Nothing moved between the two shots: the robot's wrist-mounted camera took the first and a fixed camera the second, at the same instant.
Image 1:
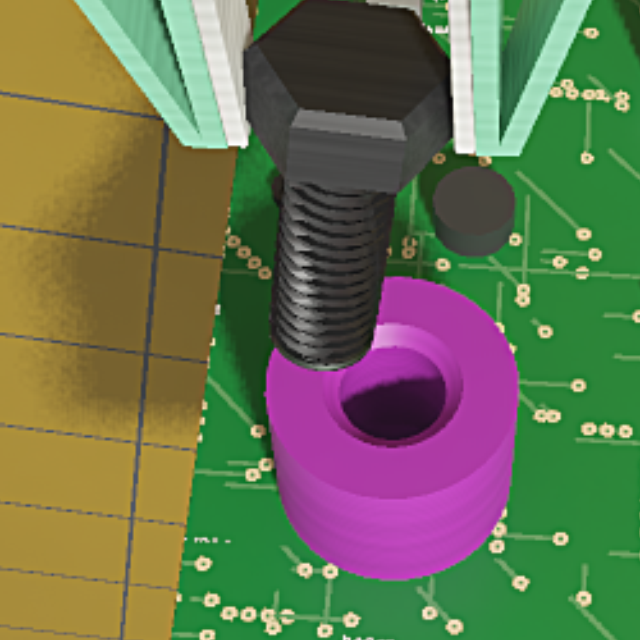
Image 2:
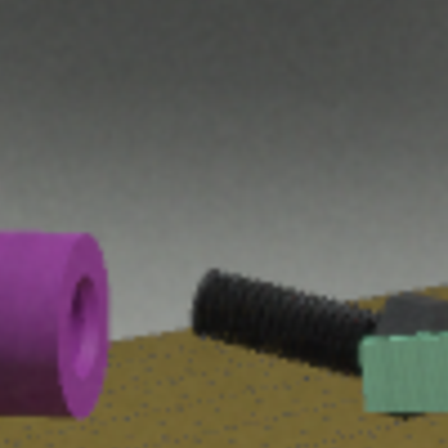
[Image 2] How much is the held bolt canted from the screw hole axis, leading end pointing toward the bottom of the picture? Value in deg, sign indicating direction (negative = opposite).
-12

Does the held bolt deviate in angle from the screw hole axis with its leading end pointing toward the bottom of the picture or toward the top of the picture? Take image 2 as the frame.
Up

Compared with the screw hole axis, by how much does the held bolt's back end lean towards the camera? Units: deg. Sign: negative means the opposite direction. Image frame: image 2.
+5

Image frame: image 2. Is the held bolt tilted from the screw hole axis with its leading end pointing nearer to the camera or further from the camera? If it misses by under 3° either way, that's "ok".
Further

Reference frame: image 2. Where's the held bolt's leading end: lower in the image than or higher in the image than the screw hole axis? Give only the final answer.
Higher

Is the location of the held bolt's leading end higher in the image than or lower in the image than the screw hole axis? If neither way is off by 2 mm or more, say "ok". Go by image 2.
Higher

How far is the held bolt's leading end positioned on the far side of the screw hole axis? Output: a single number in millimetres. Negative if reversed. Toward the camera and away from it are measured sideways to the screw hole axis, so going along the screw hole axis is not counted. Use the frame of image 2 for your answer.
+5
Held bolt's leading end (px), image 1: (321, 333)
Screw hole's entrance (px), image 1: (392, 384)
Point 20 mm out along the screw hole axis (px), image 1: (389, 249)
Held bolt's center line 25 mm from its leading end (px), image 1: (353, 78)
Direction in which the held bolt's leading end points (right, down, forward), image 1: [-0.16, 0.63, 0.76]
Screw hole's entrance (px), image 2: (84, 326)
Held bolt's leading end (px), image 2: (204, 301)
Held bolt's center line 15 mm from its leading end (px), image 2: (332, 335)
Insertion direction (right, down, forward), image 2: [-0.95, -0.01, 0.32]
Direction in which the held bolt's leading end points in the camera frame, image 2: [-0.89, -0.21, 0.41]
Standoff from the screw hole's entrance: 12 mm
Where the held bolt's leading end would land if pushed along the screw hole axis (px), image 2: (97, 298)
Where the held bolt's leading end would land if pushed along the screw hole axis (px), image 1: (328, 410)

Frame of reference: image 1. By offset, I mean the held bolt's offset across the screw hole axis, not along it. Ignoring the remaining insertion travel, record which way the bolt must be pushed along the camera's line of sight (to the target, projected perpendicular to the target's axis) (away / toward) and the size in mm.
Away, 2 mm

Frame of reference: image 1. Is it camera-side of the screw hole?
Yes.
